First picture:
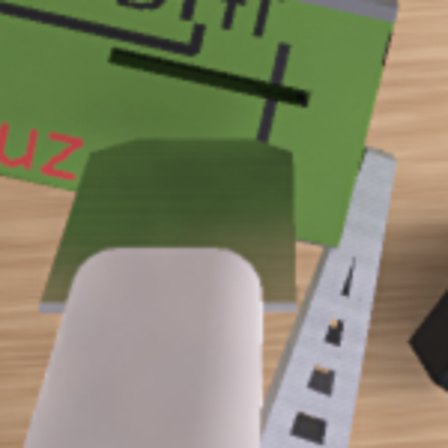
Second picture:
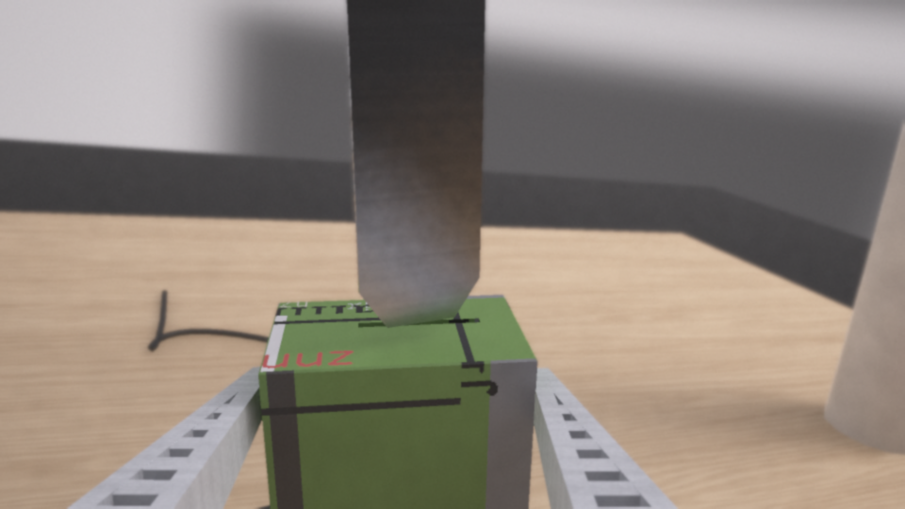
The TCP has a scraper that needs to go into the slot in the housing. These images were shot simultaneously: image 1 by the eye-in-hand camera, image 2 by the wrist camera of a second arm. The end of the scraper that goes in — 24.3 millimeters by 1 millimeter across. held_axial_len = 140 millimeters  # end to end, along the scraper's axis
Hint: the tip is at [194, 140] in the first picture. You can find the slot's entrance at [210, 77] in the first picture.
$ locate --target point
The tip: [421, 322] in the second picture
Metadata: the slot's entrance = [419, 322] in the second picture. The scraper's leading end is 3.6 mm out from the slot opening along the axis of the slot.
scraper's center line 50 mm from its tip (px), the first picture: [175, 260]
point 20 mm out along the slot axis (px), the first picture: [207, 112]
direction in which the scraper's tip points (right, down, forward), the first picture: [-0.01, -0.30, 0.95]
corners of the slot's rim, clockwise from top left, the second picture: [358, 323], [478, 318], [480, 322], [358, 327]
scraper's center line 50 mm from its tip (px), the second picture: [418, 59]
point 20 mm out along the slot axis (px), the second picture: [419, 231]
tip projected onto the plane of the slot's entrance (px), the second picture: [421, 338]
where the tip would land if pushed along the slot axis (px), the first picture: [194, 133]
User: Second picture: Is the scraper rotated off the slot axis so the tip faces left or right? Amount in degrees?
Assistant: right, 1°
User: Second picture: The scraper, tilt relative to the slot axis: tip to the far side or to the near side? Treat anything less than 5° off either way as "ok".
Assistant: ok
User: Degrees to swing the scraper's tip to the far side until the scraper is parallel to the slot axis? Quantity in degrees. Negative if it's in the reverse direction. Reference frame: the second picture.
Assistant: -1
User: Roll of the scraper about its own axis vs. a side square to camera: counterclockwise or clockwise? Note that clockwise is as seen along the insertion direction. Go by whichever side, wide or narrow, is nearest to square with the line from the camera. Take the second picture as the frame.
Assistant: counterclockwise
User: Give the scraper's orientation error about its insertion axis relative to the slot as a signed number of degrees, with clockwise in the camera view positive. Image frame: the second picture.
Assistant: -13°
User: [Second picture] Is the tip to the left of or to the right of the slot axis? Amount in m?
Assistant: right, 0.0003 m
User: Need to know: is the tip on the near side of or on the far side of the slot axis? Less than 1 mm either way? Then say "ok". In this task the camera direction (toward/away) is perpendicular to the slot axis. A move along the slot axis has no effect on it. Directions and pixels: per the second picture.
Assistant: near side
